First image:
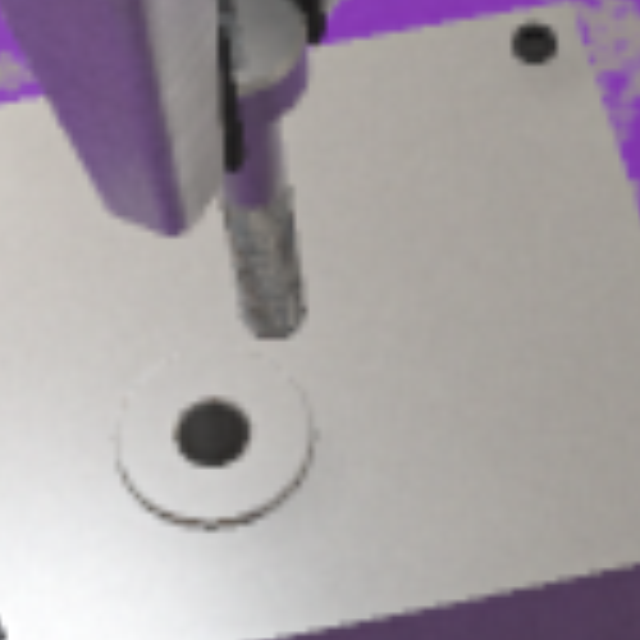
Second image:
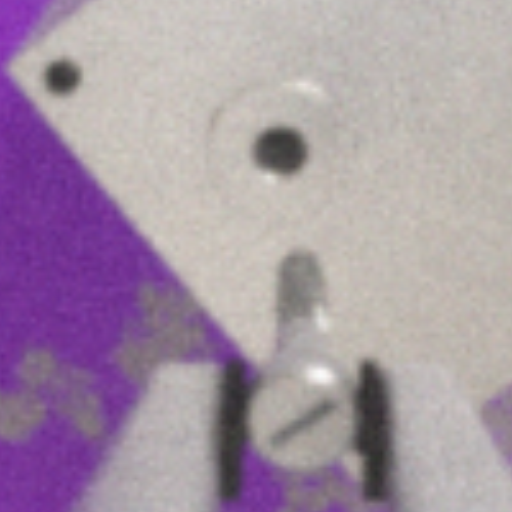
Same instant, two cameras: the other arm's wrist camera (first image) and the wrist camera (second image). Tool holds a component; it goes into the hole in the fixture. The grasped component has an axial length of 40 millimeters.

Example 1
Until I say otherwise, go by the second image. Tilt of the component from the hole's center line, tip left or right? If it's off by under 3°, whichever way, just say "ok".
ok

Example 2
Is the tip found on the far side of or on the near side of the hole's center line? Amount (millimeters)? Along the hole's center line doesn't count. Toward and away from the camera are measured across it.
far side, 7.2 mm

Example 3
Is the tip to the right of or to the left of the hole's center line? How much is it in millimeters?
right, 3.0 mm

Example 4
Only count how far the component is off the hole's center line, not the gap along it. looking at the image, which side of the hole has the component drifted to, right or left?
right
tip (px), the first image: (273, 314)
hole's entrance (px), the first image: (213, 433)
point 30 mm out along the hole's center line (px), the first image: (179, 272)
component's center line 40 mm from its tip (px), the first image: (229, 31)
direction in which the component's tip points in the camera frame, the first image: [0.03, 0.59, 0.80]
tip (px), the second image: (300, 271)
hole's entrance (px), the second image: (279, 152)
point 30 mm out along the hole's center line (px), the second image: (275, 234)
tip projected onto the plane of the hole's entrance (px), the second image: (301, 204)
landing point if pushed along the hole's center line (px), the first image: (291, 437)

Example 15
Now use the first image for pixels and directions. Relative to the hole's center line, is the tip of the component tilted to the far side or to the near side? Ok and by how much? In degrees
near side, 1°
